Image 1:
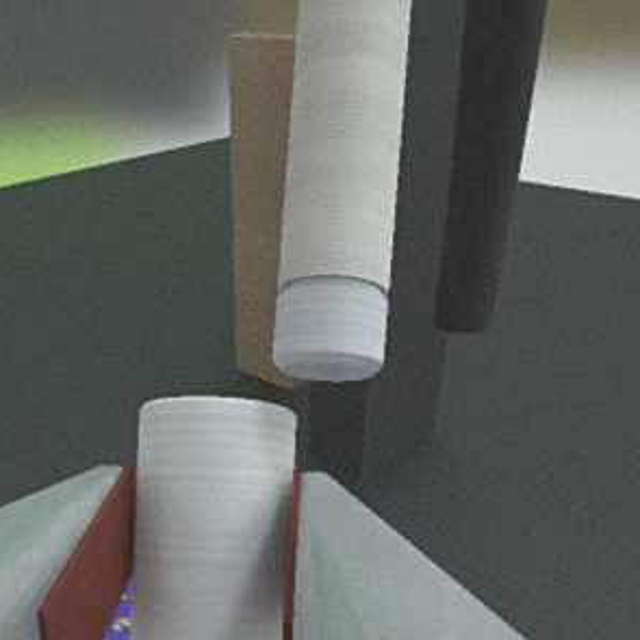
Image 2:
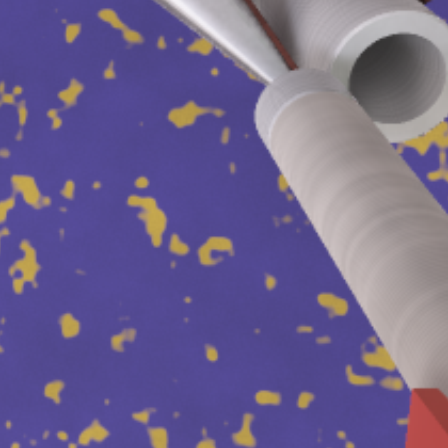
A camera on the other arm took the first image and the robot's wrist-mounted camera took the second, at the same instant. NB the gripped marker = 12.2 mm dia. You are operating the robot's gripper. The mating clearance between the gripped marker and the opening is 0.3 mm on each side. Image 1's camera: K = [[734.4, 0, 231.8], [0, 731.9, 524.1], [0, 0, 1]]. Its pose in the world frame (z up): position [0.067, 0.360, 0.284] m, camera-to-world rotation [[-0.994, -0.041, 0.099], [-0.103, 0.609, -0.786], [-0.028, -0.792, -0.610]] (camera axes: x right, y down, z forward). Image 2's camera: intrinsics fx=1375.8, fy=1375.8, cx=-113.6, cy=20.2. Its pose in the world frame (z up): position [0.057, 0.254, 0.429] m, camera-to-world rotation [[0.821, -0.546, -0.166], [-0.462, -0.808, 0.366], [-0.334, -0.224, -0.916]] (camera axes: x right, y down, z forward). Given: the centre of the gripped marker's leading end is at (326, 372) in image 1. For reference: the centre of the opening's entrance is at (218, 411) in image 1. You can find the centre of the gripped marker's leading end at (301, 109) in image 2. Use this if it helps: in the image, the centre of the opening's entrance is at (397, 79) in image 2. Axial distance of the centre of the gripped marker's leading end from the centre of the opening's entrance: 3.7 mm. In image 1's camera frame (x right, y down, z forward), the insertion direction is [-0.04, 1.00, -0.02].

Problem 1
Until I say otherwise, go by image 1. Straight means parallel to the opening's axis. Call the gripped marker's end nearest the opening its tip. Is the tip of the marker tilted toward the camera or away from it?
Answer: away

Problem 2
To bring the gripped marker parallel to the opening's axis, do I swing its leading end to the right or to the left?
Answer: right

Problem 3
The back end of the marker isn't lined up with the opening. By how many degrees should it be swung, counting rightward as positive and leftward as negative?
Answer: -2°

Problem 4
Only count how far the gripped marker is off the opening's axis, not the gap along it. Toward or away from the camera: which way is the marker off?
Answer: Toward the camera

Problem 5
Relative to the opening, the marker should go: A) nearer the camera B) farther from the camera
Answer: B
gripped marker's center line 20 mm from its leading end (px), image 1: (340, 192)
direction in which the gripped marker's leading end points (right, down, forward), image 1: [-0.07, 1.00, 0.02]
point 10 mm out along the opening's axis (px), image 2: (428, 109)
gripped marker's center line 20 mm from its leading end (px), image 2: (347, 177)
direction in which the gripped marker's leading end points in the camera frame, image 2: [0.02, -0.33, 0.95]
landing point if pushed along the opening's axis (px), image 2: (292, 98)
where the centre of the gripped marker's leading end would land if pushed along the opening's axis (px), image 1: (325, 405)

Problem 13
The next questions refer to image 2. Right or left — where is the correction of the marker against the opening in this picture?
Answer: Right

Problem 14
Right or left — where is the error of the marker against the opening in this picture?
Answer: Left

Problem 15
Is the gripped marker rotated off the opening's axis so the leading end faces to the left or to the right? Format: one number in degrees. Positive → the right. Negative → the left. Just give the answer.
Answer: +3
